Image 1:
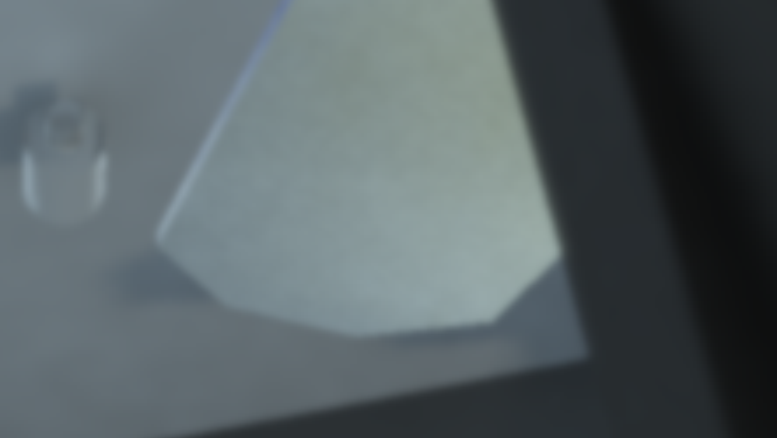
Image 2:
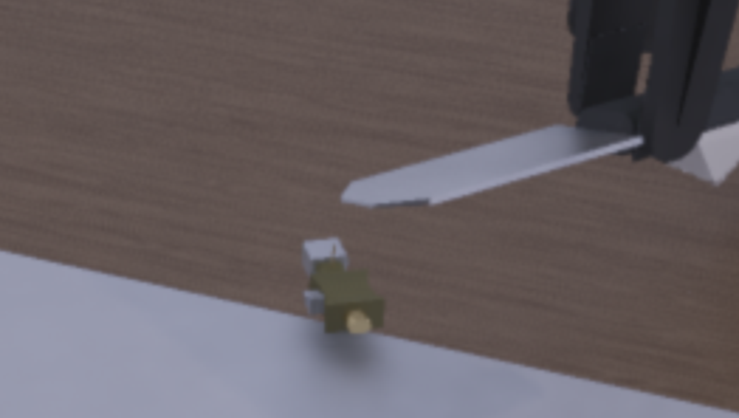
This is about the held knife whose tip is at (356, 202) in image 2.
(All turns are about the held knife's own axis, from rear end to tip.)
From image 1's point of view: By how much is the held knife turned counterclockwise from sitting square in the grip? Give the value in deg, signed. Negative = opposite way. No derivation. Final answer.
-15.6
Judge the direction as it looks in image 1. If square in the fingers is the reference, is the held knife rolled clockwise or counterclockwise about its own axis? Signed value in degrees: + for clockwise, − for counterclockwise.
15.6
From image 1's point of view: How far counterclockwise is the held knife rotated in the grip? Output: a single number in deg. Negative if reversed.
-15.6
